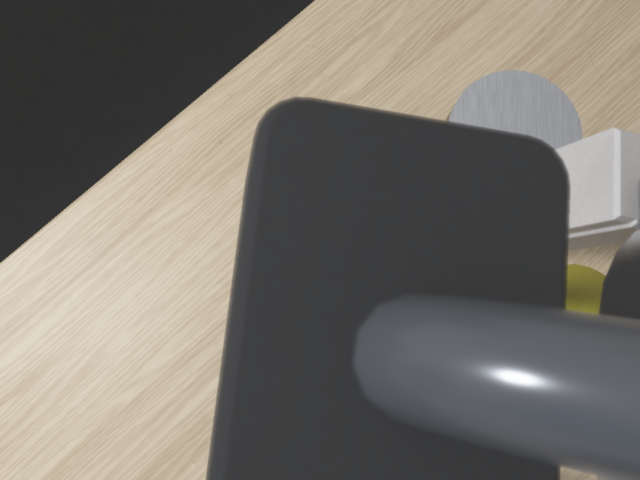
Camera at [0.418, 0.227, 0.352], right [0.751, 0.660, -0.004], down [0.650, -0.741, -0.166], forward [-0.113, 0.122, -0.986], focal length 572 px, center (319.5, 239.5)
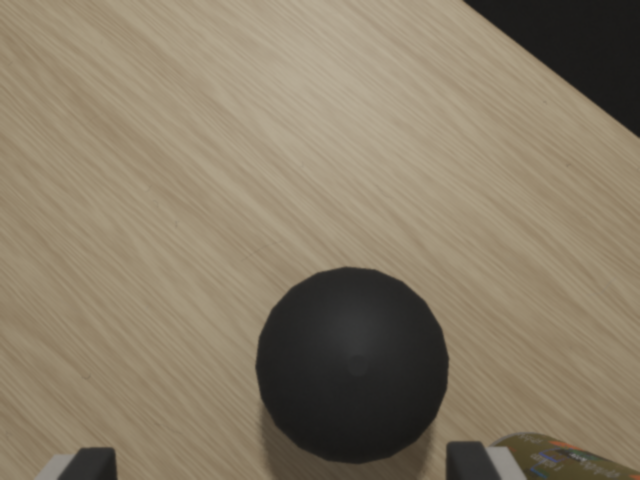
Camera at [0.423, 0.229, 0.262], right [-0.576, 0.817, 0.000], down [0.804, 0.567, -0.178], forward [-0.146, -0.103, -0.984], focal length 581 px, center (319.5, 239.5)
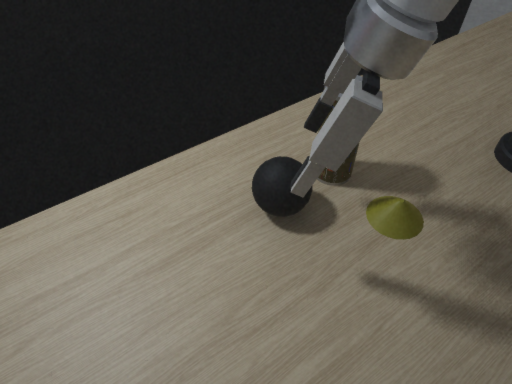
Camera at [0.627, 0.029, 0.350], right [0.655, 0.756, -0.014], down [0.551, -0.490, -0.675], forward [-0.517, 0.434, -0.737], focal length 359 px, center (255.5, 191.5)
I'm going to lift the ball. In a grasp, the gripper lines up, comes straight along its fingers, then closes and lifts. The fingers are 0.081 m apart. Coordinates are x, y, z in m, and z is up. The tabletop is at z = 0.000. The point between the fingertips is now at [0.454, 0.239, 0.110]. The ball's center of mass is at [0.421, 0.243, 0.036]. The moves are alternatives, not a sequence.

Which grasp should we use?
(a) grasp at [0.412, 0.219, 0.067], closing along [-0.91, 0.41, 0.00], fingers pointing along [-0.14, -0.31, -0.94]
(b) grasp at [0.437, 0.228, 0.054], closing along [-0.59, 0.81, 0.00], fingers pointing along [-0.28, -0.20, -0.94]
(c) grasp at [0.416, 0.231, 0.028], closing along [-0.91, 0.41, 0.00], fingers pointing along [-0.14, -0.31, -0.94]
(c)
